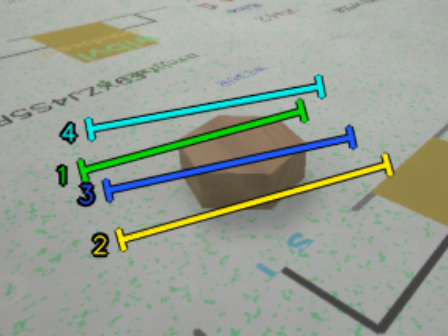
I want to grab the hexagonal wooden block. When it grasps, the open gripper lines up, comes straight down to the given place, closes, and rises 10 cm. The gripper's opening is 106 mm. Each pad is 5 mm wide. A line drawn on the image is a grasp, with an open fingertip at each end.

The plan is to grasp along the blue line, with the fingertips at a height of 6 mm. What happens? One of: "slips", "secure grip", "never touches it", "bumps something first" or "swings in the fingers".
secure grip
